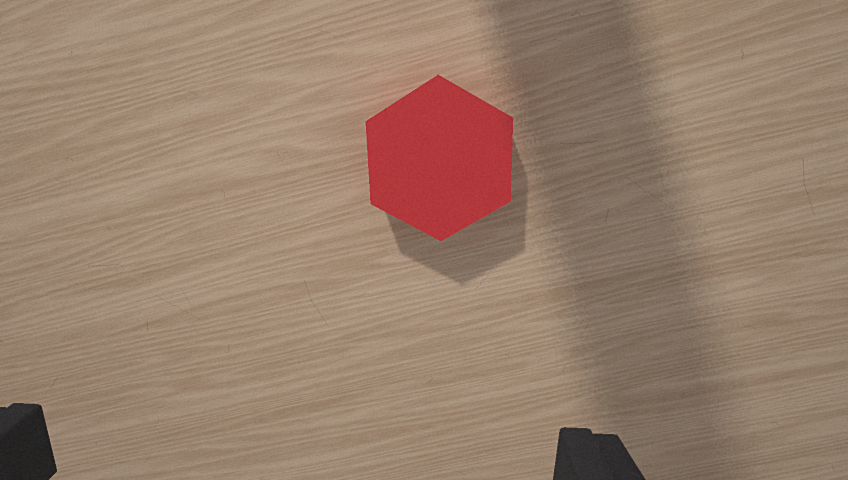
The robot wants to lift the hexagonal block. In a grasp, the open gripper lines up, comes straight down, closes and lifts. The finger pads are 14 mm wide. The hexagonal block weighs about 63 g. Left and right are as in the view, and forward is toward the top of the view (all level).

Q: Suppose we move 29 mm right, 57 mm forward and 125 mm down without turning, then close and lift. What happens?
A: It's held firmly, and lifts cleanly.
